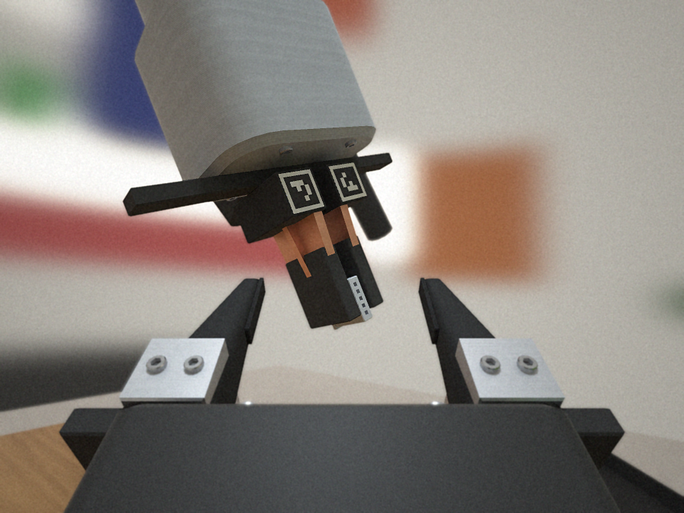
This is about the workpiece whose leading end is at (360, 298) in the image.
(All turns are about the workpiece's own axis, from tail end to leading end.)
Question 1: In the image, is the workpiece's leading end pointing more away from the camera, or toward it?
Toward
